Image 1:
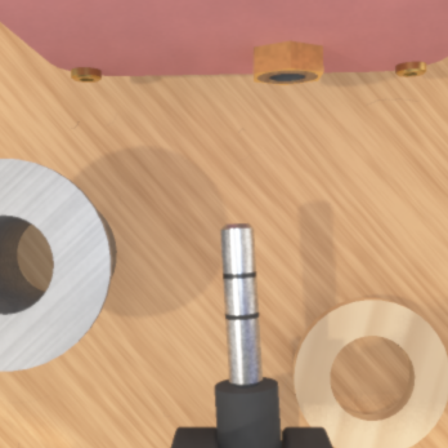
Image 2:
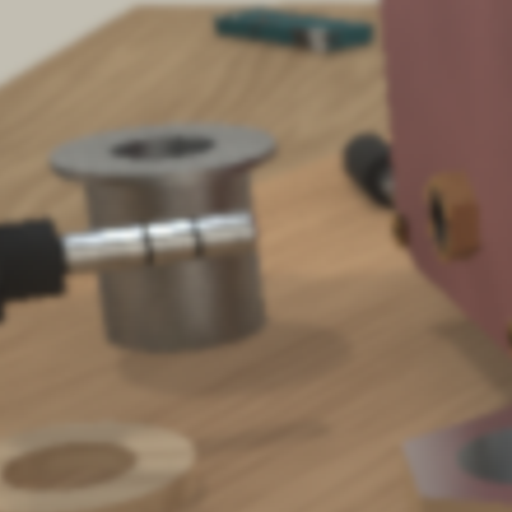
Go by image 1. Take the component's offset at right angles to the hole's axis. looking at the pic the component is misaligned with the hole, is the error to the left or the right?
to the left
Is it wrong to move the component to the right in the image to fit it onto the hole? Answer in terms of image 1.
No
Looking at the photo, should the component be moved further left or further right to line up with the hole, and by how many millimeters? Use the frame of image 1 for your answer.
Further right, 10 mm
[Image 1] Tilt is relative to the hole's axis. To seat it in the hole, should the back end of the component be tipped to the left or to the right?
left
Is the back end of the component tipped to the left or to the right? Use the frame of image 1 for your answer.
right
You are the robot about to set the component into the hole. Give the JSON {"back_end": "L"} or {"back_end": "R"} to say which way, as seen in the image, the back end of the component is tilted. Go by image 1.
{"back_end": "R"}
